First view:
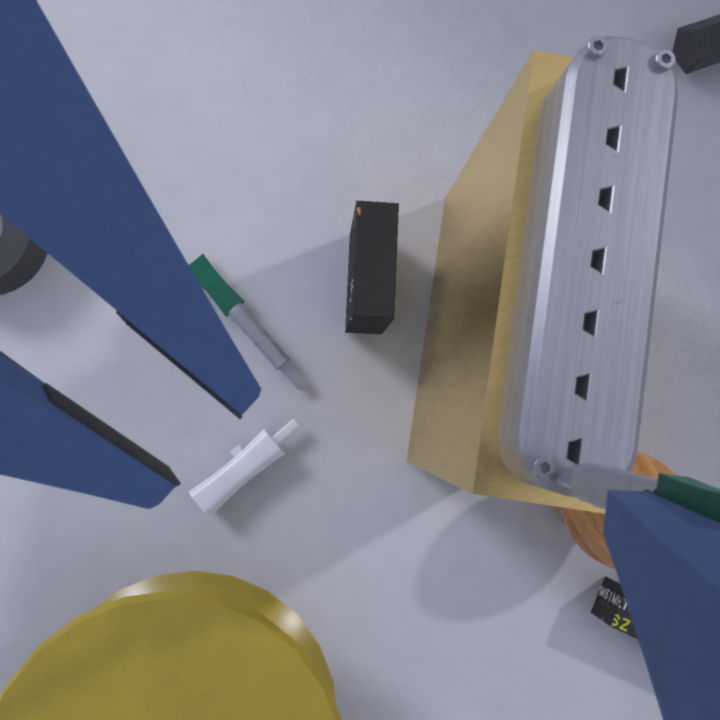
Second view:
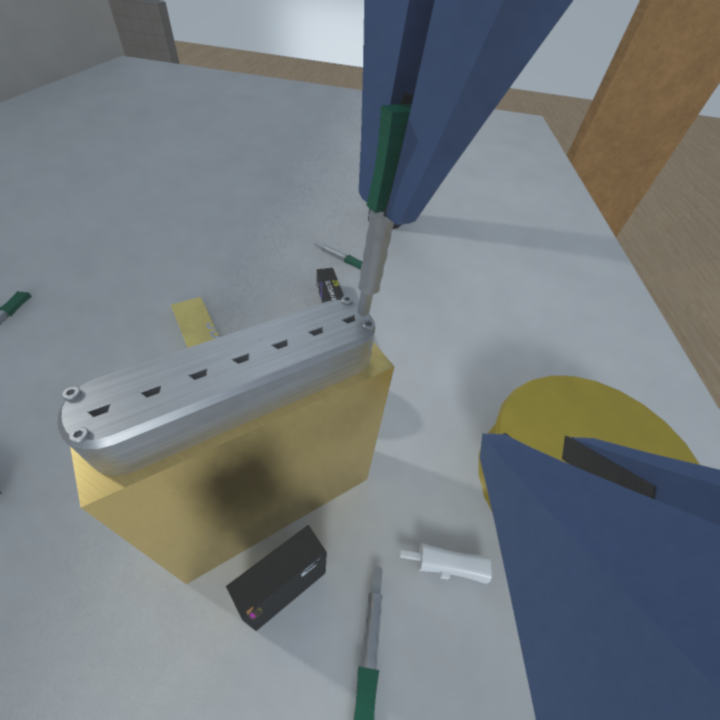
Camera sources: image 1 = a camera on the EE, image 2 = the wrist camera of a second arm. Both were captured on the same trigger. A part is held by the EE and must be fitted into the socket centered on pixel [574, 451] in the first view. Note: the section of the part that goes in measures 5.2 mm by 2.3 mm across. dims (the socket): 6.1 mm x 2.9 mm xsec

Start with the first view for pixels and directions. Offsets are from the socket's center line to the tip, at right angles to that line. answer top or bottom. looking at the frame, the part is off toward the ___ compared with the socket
bottom
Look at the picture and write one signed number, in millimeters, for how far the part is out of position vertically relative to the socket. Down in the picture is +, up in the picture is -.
+5.2 mm
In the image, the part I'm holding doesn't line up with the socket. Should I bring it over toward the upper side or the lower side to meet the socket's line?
upper
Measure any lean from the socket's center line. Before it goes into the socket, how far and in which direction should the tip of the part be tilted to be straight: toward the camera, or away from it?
2° toward the camera
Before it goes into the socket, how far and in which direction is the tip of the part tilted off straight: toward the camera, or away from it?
2° away from the camera
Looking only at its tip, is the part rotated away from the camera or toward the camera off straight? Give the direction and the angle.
Away from the camera, 2°
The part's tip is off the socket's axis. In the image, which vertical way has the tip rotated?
Up
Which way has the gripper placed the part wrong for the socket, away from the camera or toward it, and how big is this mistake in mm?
Toward the camera, 1.6 mm.
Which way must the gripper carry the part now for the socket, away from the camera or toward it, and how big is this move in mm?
Away from the camera, 1.6 mm.
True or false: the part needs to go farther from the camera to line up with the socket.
True
